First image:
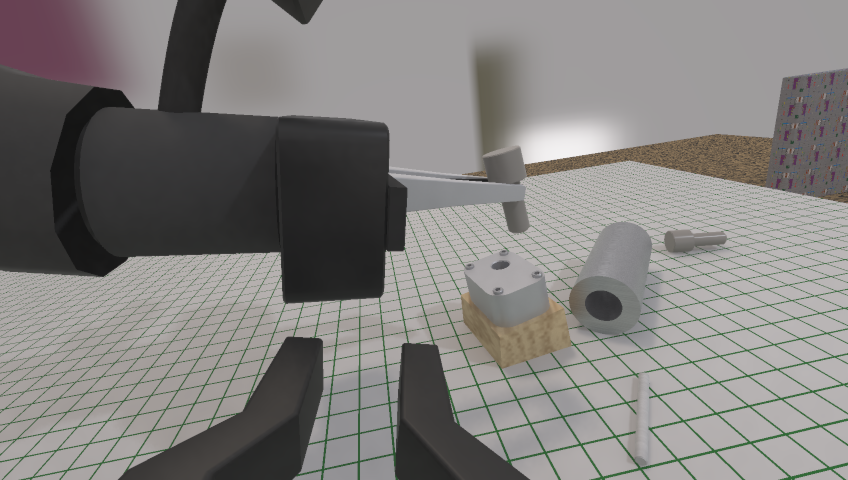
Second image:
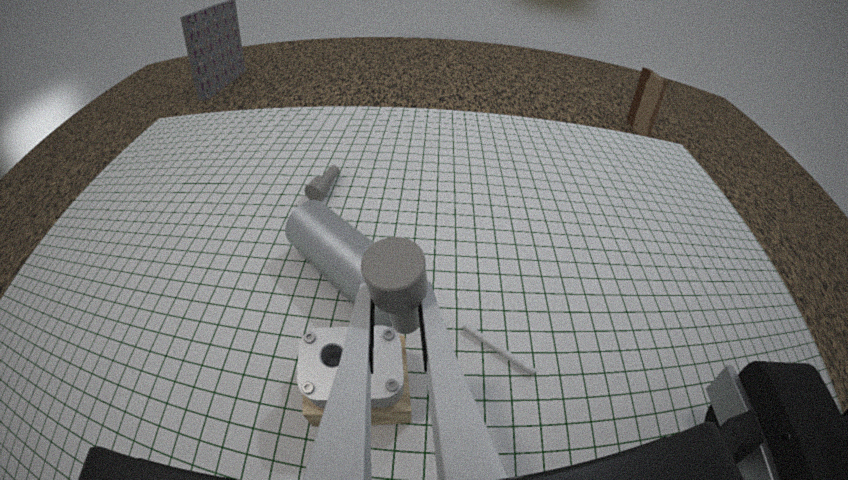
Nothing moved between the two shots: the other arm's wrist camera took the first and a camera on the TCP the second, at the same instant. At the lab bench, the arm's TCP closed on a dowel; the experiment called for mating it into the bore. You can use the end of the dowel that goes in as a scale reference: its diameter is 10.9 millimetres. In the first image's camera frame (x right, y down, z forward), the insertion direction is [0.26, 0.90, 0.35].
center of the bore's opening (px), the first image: [500, 264]
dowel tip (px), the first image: [519, 230]
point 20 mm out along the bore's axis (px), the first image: [493, 235]
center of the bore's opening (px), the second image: [332, 355]
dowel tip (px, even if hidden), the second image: [406, 322]
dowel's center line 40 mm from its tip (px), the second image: [393, 264]
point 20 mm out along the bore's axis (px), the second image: [323, 339]
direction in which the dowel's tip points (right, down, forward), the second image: [0.05, 0.60, 0.79]
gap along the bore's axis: 33.8 mm
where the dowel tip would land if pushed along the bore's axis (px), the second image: [405, 352]
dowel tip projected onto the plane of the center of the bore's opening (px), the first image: [530, 286]
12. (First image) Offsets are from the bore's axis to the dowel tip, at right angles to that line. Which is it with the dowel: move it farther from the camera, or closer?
Move it farther from the camera, 31.2 mm.
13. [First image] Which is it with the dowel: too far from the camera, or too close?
Too close to the camera, 31.2 mm.
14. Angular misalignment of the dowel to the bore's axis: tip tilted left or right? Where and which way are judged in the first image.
right
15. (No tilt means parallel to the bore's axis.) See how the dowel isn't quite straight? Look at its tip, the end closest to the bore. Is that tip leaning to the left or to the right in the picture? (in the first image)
Right
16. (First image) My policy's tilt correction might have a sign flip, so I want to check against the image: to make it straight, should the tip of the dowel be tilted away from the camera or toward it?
The tip should be tilted away from the camera.
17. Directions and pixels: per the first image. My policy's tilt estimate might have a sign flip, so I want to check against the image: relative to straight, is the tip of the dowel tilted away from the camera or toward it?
The tip is tilted toward the camera.
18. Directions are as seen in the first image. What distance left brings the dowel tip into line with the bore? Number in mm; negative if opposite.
+14.2
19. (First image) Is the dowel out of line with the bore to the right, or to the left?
right
